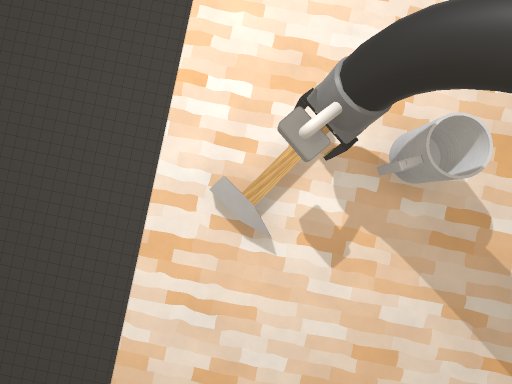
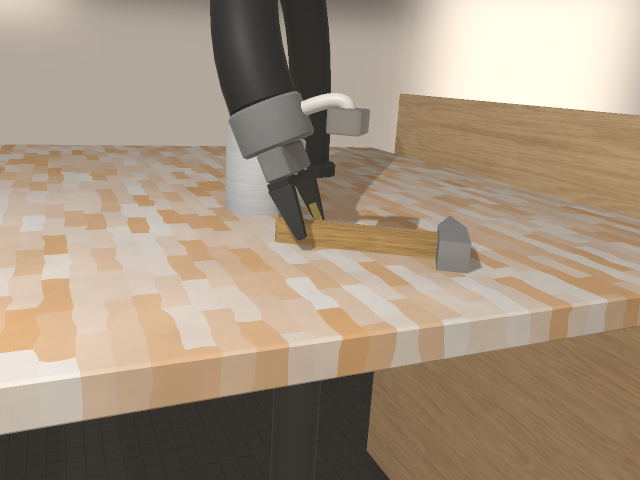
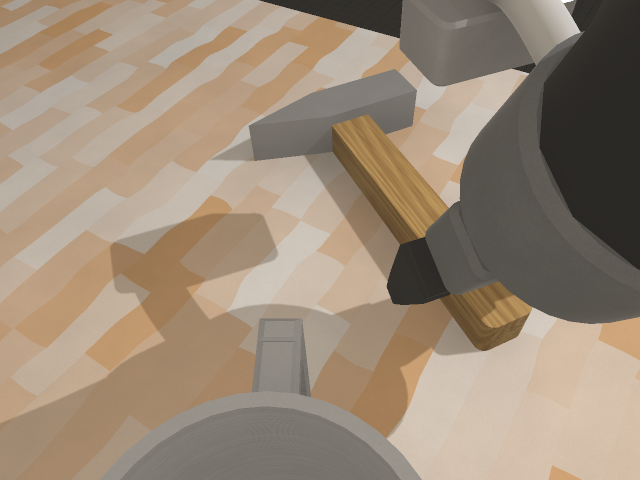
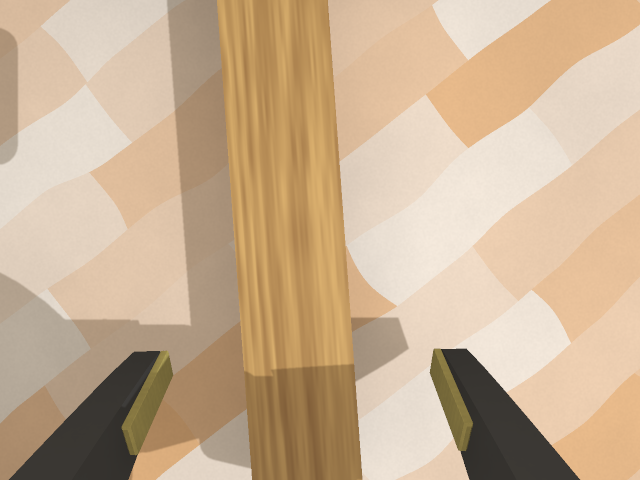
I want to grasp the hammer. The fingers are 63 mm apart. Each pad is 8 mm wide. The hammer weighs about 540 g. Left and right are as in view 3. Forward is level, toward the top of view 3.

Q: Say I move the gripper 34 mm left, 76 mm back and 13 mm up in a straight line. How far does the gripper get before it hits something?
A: About 27 mm
